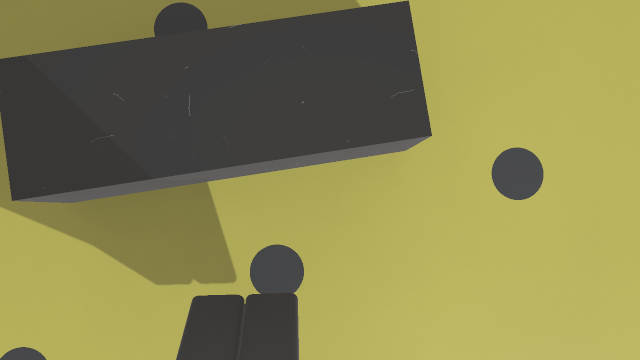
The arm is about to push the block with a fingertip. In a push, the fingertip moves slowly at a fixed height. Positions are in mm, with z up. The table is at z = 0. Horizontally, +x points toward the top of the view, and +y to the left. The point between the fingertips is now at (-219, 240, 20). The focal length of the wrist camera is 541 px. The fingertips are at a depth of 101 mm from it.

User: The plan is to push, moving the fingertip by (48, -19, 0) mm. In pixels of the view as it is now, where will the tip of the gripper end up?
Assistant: (347, 85)

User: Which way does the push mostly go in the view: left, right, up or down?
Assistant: up

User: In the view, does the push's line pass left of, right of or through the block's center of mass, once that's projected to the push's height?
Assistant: Right of it

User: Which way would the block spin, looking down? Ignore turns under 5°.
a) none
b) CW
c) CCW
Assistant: c

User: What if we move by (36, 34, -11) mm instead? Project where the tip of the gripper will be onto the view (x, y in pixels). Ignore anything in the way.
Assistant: (89, 154)

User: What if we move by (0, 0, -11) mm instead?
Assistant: (253, 326)

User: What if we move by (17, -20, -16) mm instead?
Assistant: (347, 241)
